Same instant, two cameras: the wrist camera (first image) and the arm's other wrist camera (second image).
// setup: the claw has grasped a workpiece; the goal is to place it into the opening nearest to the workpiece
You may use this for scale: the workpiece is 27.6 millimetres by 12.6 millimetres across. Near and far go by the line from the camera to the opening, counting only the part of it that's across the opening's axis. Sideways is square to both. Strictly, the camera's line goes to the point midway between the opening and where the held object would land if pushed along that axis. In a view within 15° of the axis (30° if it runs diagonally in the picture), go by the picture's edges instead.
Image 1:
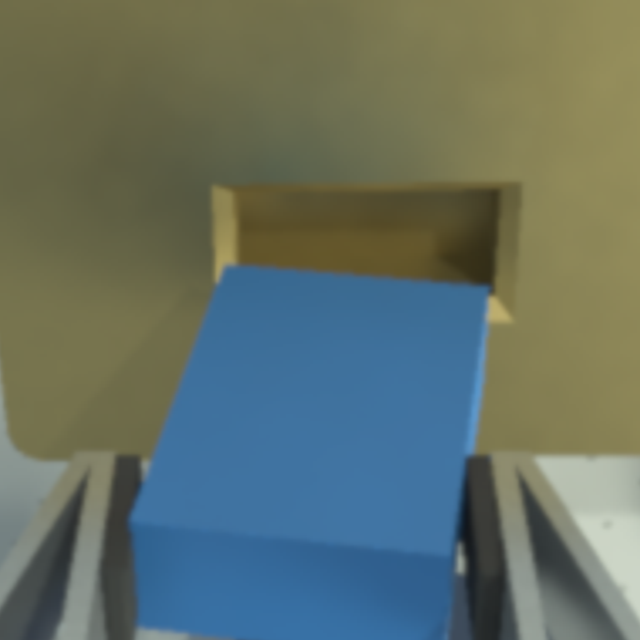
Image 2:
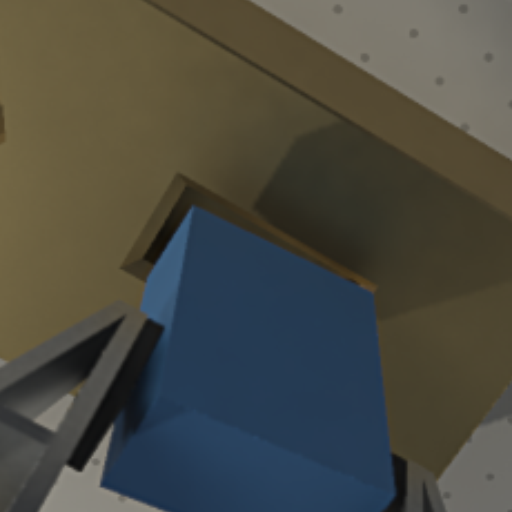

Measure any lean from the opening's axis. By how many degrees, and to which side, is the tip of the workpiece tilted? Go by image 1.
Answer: 9° to the right
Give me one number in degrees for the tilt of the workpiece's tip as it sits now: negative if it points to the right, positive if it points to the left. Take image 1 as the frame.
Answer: -9°
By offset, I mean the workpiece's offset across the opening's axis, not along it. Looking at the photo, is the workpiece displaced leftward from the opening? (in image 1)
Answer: Yes
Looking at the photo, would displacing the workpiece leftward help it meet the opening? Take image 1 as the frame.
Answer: No
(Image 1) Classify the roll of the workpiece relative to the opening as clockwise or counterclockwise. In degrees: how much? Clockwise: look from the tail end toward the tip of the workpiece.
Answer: 1° clockwise
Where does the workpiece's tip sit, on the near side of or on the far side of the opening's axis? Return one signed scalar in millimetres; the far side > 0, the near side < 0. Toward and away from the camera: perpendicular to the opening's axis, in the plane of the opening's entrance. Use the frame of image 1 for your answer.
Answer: +3.9
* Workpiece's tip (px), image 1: (354,325)
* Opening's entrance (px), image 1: (366,254)
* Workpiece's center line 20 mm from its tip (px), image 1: (326,441)
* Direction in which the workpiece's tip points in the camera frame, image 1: [0.16, -0.58, 0.80]
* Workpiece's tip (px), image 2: (262,285)
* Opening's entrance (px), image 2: (249,277)
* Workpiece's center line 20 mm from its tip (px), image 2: (257,370)
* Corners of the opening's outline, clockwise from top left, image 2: (183,190), (359,290), (311,359), (138,264)
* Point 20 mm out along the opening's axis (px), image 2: (220,346)
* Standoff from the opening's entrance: 7.7 mm
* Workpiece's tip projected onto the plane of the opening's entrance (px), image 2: (271,261)
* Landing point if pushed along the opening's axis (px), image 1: (352,286)
